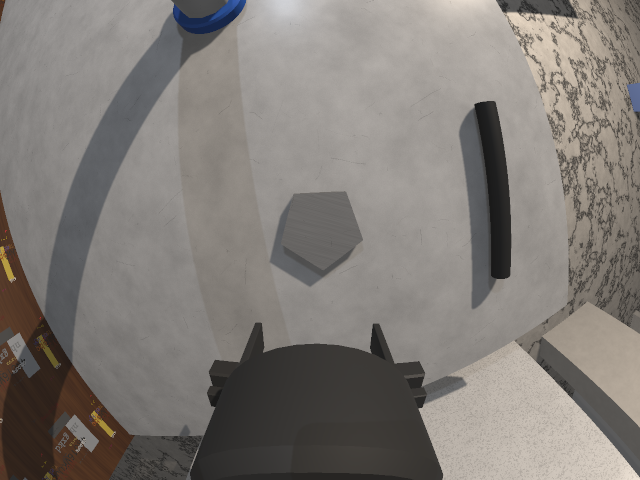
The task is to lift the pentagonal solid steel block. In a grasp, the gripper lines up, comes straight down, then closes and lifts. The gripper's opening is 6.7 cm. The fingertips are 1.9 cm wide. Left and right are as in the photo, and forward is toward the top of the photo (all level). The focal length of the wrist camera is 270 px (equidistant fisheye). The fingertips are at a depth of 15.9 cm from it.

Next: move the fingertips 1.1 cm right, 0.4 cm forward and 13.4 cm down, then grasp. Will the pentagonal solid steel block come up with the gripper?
No.
